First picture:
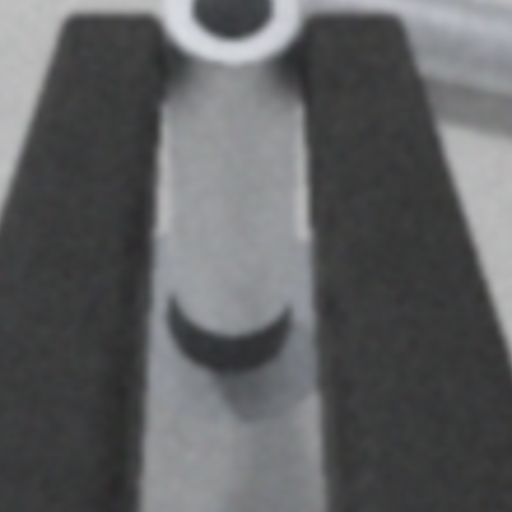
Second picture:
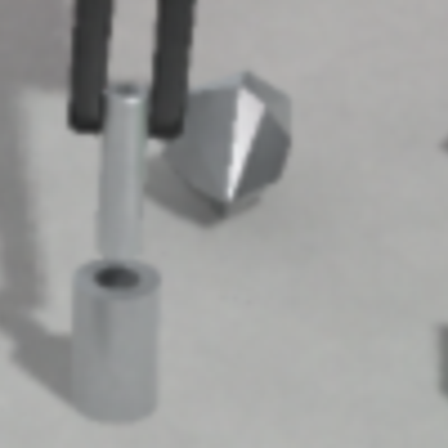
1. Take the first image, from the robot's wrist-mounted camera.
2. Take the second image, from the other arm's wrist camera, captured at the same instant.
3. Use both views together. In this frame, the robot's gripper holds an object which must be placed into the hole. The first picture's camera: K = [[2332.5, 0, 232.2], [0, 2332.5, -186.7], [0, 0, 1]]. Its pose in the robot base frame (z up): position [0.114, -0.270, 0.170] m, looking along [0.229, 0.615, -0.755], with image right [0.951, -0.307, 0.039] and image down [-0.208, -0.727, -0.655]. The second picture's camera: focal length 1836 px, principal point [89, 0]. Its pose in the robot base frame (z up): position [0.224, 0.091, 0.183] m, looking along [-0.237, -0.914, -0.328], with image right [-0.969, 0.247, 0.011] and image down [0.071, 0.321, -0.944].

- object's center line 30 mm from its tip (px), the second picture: [127, 96]
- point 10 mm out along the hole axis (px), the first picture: [235, 241]
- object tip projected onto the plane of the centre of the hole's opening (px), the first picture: [229, 320]
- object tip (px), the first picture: [232, 279]
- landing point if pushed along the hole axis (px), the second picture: [117, 277]
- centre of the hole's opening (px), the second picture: [117, 278]
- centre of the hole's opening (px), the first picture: [229, 316]
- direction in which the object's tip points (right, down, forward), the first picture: [0.00, 0.65, 0.76]
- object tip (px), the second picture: [117, 249]
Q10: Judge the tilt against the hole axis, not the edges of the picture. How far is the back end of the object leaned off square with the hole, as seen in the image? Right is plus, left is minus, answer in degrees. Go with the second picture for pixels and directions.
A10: 2°
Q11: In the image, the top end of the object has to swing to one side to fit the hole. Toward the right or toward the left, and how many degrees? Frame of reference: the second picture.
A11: Toward the left, 2°
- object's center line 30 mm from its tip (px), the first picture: [232, 17]
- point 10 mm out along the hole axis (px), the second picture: [117, 228]
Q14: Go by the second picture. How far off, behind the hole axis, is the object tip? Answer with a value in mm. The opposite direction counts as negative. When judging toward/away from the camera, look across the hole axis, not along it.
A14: 0.3
